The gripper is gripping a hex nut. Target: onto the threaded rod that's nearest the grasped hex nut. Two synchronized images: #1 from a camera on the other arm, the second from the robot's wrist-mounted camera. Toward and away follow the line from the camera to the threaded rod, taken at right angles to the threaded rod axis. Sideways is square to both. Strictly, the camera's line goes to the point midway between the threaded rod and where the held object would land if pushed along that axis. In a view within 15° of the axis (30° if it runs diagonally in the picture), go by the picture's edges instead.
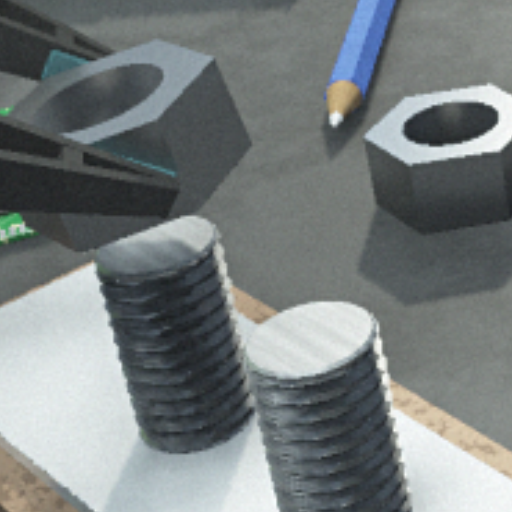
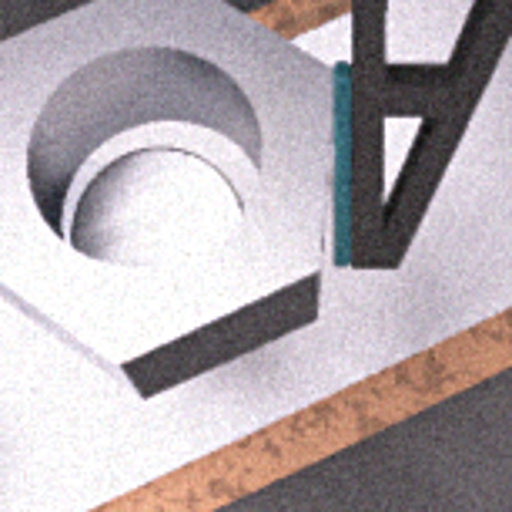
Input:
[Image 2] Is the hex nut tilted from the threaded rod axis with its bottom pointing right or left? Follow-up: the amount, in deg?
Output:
1 degree left
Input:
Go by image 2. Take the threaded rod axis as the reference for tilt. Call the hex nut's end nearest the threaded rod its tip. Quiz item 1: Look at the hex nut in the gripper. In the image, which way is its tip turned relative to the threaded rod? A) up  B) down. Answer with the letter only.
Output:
B
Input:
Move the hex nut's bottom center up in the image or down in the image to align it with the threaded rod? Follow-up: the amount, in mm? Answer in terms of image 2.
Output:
0 mm
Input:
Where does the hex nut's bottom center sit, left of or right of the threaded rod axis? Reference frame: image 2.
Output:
right
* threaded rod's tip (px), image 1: [155, 243]
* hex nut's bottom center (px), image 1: [141, 186]
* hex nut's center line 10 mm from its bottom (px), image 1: [116, 134]
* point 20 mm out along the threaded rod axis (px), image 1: [128, 135]
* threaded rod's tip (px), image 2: [157, 233]
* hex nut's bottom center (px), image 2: [164, 218]
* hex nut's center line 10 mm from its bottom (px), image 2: [152, 182]
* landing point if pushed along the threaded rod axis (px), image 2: [176, 232]
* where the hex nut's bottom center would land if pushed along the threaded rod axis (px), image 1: [154, 237]
